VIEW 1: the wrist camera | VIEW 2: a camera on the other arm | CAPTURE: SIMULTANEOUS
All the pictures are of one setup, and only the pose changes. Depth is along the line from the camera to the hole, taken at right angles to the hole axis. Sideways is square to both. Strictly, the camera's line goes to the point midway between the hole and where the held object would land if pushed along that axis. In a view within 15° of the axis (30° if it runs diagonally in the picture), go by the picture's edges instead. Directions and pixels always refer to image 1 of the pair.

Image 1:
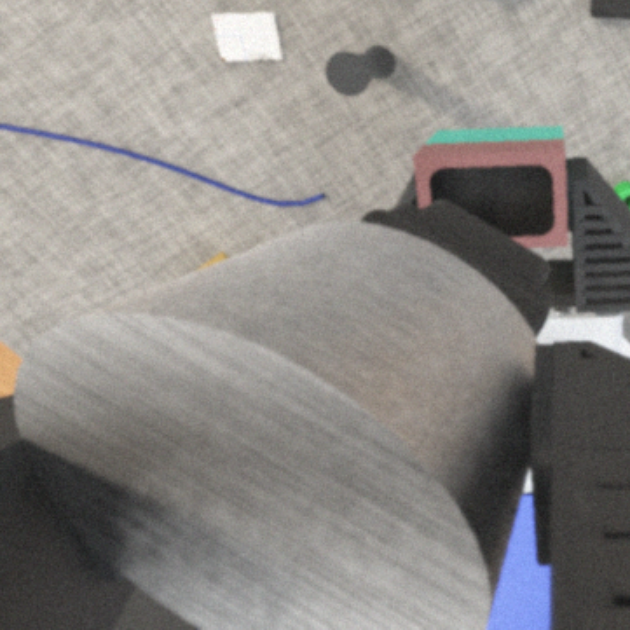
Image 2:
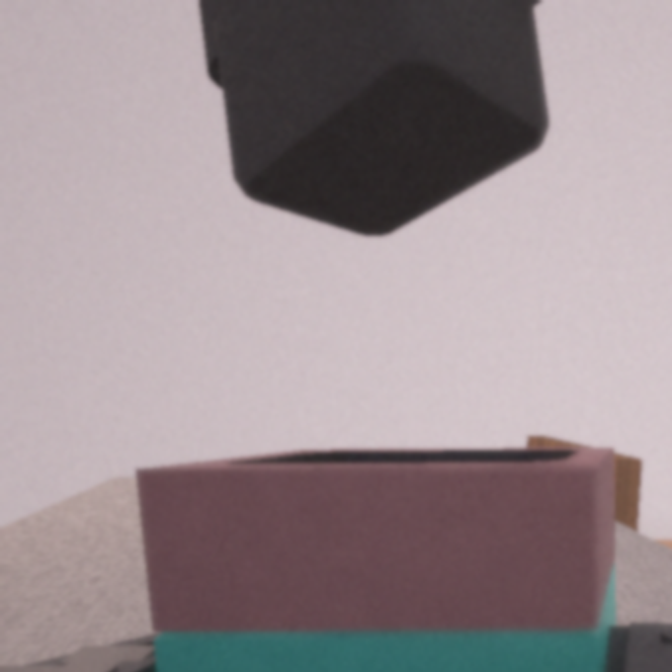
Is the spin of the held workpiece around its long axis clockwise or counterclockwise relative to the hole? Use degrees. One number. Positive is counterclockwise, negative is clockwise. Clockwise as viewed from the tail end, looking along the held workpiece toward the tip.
-32

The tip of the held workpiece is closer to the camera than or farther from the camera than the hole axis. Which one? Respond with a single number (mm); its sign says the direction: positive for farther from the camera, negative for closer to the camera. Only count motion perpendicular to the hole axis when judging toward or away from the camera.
3

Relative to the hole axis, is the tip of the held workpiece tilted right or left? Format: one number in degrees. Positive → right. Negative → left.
10

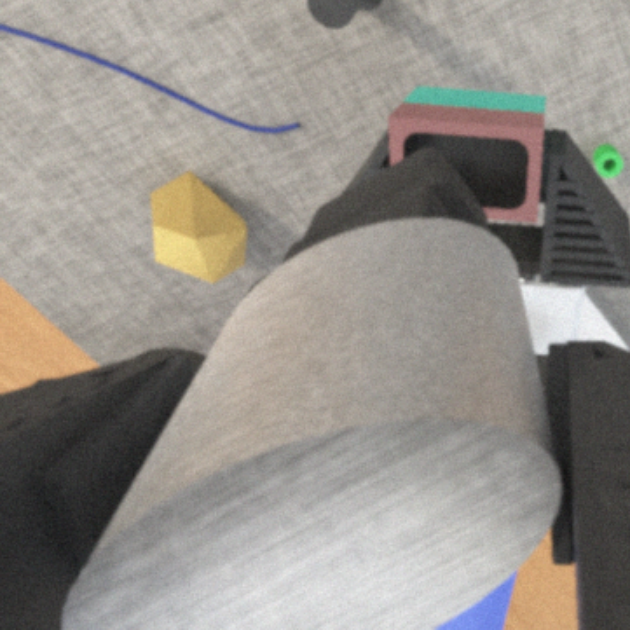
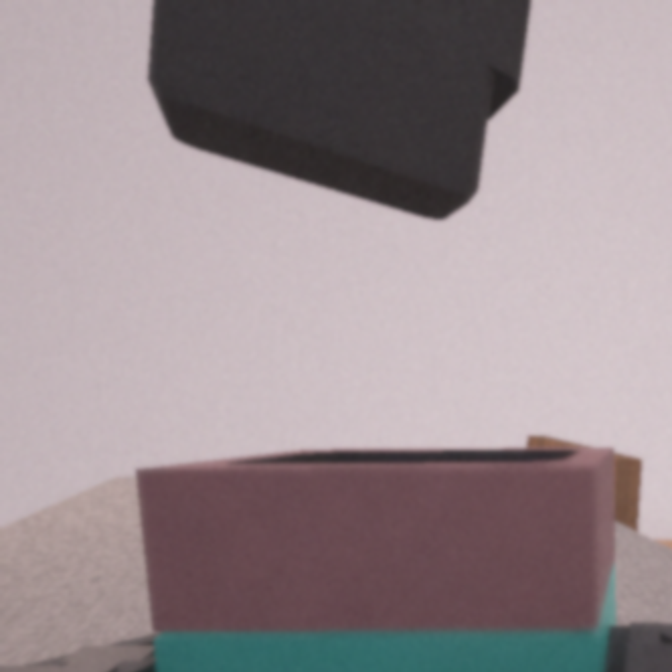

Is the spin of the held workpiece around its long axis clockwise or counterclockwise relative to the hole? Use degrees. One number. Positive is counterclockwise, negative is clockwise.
32

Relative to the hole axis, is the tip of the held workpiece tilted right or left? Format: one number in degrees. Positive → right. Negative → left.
-9

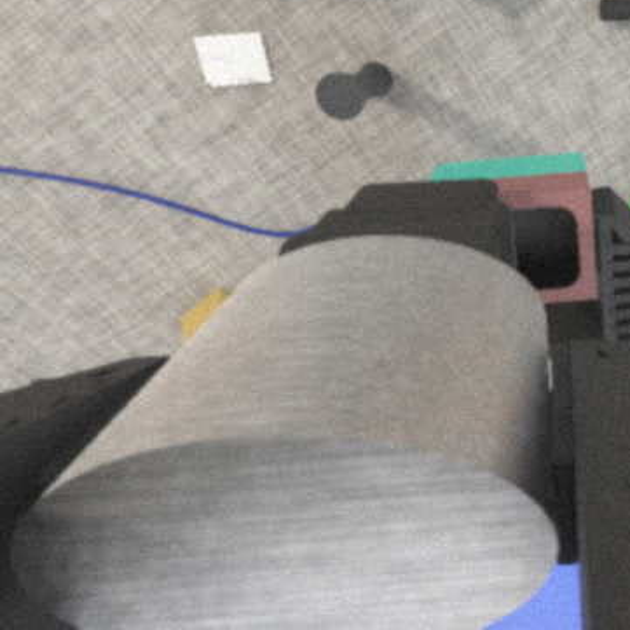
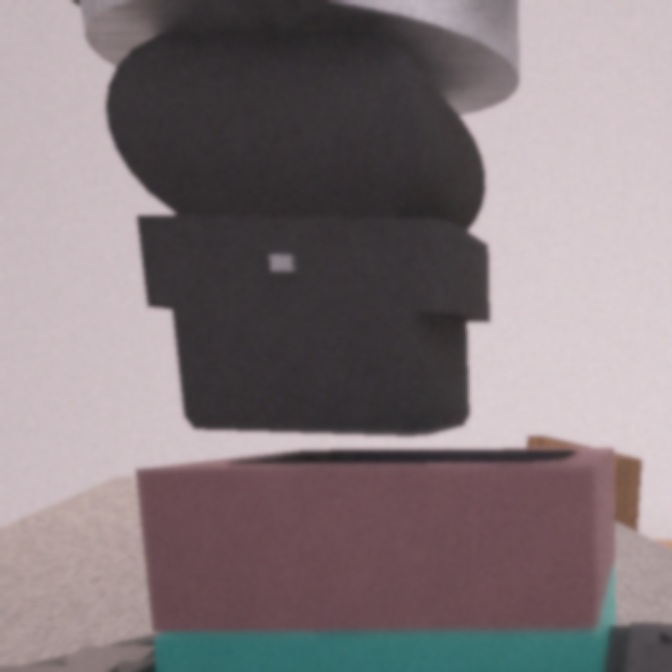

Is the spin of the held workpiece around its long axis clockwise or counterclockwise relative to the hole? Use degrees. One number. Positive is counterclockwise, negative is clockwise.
-3

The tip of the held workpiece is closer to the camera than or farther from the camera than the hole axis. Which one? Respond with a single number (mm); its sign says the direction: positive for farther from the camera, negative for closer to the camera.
-4

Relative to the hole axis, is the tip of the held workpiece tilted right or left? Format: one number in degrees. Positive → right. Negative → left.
-3
